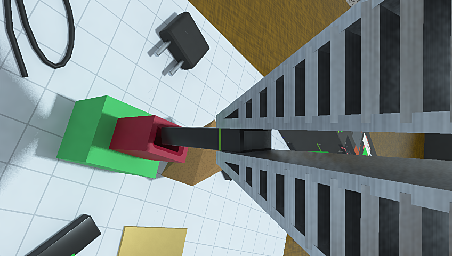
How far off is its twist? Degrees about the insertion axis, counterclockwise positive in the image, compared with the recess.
+19

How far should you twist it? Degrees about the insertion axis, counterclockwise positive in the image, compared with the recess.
-19

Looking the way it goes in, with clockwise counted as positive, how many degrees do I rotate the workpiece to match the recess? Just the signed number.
+19

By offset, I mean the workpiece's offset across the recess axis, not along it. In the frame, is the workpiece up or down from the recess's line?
It's up from the line in the frame.

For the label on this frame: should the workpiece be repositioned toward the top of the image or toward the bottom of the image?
Bottom

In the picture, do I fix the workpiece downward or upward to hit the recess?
Fix it downward in the picture.

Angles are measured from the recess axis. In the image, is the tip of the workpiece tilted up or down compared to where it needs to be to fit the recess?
up

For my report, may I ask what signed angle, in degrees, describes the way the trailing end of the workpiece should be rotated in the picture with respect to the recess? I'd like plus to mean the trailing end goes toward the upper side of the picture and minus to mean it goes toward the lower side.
+2°

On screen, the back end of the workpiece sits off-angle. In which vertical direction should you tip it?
Up

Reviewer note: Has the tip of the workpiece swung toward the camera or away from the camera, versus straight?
The tip has swung 10° away from the camera.
